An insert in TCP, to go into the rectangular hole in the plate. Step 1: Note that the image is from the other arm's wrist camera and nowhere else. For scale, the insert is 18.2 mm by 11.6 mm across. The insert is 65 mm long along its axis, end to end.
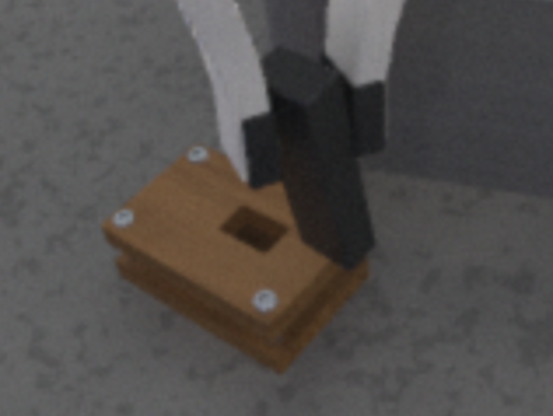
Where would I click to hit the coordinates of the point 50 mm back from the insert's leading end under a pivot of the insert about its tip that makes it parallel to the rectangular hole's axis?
[321, 97]
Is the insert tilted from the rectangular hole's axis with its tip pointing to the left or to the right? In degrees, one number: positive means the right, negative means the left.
6
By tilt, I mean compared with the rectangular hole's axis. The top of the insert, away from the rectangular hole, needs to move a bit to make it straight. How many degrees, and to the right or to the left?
6° to the right
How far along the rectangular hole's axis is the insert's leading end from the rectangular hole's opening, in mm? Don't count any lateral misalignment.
10.4 mm
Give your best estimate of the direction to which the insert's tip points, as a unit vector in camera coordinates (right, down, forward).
[0.13, 0.63, 0.77]
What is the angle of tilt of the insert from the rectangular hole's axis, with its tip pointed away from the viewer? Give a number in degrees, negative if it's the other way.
7
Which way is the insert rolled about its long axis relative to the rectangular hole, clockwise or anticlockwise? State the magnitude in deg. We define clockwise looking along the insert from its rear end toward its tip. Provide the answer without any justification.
Clockwise, 5°
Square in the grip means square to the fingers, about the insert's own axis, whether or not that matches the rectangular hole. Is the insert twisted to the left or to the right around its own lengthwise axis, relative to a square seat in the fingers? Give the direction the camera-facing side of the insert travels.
Right
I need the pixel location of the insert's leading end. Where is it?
[338, 243]
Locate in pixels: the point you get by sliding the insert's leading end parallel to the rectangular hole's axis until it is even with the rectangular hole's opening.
[341, 268]
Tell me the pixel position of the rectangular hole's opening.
[253, 228]
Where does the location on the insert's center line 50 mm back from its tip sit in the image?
[304, 118]
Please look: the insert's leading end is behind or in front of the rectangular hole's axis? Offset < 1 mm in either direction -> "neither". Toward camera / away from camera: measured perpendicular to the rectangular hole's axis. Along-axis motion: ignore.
In front
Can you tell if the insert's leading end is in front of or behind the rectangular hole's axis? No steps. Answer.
In front
